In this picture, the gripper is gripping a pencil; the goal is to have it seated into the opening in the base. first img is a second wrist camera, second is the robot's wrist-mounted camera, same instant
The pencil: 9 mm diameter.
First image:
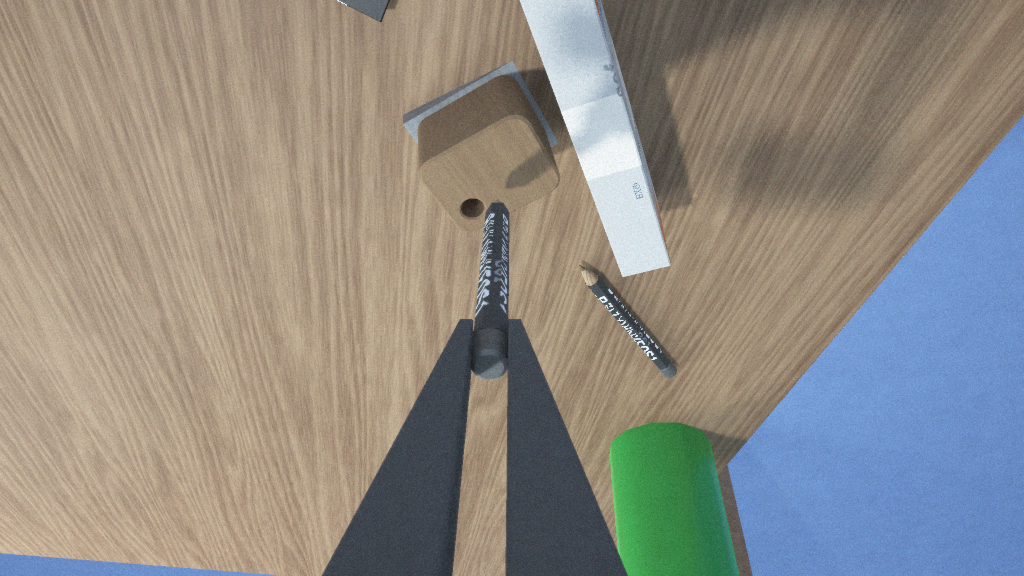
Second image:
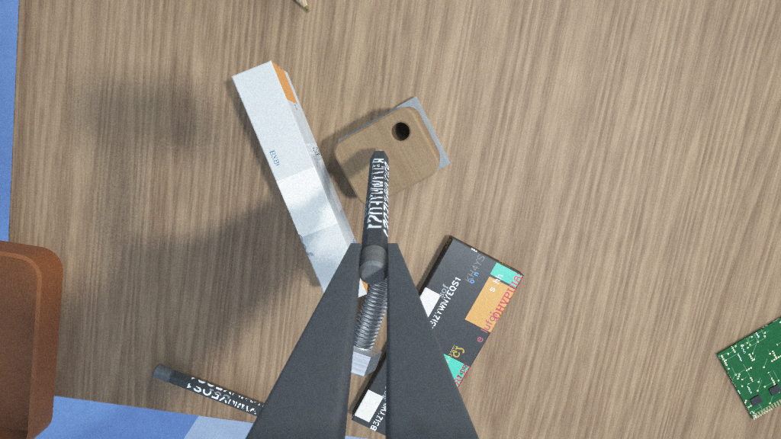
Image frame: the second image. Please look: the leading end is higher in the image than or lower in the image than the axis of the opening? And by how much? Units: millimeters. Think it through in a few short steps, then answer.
Leading end at [379, 149], opening at [400, 131]
Gap along the axis ≈ 7.6 mm
Pushed straight in, it lands at [381, 148]
Its miss has a component of 16.4 px down in the image
Scale that way ≈ 1.91 px/mm
Offset = 16.4 / 1.91 = 8.6 mm
=> Lower, 8.6 mm
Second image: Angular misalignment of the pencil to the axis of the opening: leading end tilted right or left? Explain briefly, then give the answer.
Leading end at [379, 149]
50 mm back along its center line: [377, 189]
If it were straight, that would be at [362, 160]
The difference has a component of 13.9 px right
At about 2.35 px/mm, that's 13.9 / 2.35 = 5.9 mm
Its rear end leans asin(5.9 / 50) = 7° that way, so its leading end points left
=> Left
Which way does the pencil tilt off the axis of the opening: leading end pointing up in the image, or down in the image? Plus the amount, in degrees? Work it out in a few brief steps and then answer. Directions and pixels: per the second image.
Leading end at [379, 149]
50 mm back along its center line: [377, 189]
If it were straight, that would be at [362, 160]
The difference has a component of 29.1 px down in the image
At about 2.36 px/mm, that's 29.1 / 2.36 = 12.3 mm
Its rear end leans asin(12.3 / 50) = 14° that way, so its leading end points up in the image
=> Up, 14 deg
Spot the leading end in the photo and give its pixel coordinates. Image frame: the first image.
[498, 200]
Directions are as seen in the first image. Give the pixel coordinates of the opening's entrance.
[472, 209]
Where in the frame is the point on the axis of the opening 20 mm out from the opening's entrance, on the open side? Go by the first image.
[476, 238]
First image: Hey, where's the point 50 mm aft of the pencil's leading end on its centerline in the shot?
[495, 253]
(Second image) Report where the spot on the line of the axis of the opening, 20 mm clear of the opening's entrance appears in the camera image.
[396, 134]
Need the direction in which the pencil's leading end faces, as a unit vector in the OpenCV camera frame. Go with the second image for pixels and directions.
[0.00, -0.47, 0.88]
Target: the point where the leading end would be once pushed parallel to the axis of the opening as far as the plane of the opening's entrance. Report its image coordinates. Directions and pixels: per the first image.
[496, 189]
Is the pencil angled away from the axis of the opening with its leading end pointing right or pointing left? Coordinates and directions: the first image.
Right
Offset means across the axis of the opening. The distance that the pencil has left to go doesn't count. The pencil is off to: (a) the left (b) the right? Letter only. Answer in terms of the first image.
b
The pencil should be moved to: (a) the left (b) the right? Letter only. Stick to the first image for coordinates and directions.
a
